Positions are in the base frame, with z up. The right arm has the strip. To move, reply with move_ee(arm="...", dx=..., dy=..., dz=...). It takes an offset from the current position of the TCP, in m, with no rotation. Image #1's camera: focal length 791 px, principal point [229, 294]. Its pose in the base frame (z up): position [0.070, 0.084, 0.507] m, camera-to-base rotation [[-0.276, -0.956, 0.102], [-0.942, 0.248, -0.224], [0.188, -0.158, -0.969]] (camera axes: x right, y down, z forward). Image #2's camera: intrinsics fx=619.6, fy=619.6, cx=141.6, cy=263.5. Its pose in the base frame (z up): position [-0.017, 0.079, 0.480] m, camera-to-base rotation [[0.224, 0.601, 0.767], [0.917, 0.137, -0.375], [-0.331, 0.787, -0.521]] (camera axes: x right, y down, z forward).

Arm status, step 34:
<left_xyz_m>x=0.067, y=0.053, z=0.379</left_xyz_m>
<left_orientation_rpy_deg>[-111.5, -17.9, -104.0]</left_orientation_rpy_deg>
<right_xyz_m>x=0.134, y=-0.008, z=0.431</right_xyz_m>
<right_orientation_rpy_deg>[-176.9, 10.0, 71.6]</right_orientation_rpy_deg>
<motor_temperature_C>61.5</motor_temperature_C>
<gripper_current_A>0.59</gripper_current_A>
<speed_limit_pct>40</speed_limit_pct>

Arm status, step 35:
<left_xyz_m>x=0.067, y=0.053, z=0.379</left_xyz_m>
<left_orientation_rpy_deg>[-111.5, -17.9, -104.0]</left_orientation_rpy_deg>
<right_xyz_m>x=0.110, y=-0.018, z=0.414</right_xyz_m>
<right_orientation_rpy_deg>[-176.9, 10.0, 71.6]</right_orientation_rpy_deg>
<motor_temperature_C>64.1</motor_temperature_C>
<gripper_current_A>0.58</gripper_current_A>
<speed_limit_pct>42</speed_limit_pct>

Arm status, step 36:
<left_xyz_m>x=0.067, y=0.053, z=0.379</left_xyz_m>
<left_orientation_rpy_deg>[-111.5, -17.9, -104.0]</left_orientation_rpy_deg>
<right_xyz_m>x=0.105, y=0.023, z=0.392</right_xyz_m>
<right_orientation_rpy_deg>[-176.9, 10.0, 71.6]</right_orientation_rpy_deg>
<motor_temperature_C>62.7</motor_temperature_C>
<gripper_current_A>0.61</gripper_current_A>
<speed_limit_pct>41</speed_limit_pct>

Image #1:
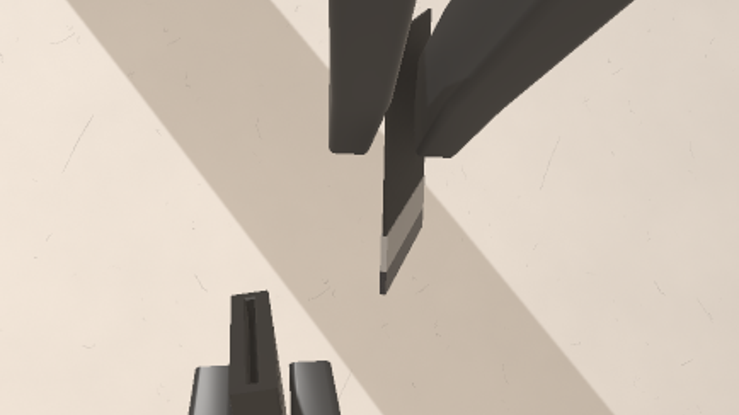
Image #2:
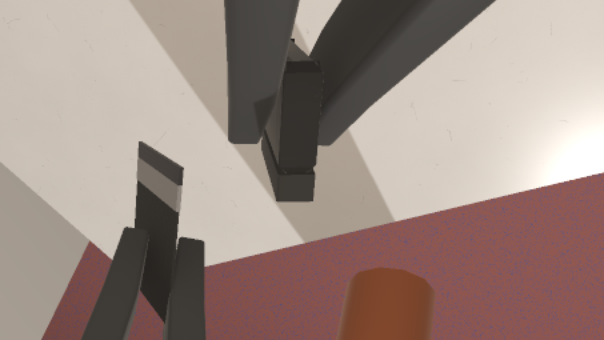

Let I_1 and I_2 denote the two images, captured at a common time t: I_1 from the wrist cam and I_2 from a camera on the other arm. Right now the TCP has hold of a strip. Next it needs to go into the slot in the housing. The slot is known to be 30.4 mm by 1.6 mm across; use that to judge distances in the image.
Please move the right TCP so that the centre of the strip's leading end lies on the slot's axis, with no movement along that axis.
move_ee(arm="right", dx=-0.005, dy=0.032, dz=0.010)
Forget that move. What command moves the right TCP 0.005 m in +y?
move_ee(arm="right", dx=0.000, dy=0.005, dz=0.000)
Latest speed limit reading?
41%
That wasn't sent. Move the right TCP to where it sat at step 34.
move_ee(arm="right", dx=0.029, dy=-0.031, dz=0.039)
